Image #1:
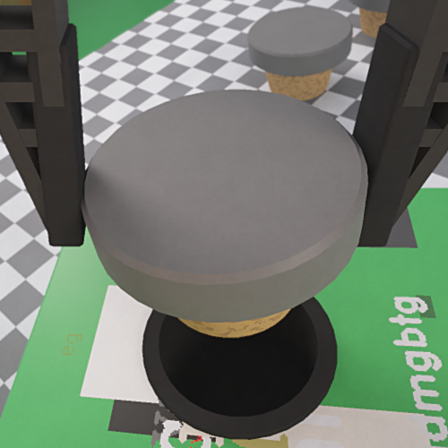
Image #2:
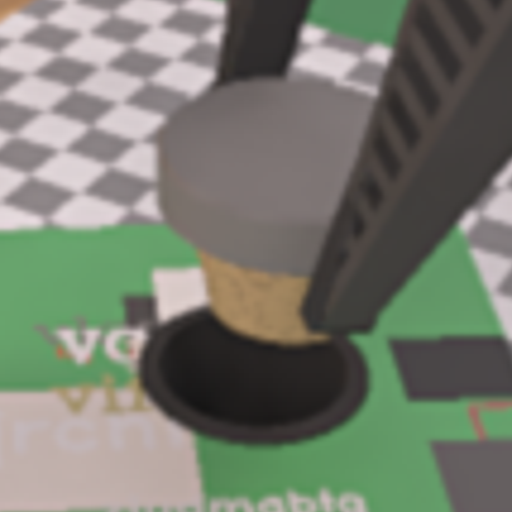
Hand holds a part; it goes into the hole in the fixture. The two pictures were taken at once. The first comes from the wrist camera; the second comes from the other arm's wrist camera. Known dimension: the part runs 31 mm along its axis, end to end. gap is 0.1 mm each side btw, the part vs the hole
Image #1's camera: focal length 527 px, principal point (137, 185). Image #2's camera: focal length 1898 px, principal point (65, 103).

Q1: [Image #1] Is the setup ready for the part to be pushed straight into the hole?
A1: Not yet. Move the part 5 mm to the near side. Then guide it straight in.
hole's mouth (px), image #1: (235, 338)
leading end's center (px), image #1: (229, 276)
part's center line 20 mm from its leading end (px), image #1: (220, 209)
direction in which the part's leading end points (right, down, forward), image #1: [0.19, 0.72, 0.66]
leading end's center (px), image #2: (286, 293)
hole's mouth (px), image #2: (253, 366)
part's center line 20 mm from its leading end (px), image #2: (293, 196)
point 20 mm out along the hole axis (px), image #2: (259, 273)
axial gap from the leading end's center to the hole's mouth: 15 mm
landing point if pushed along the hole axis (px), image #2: (281, 363)
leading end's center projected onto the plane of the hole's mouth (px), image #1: (234, 318)
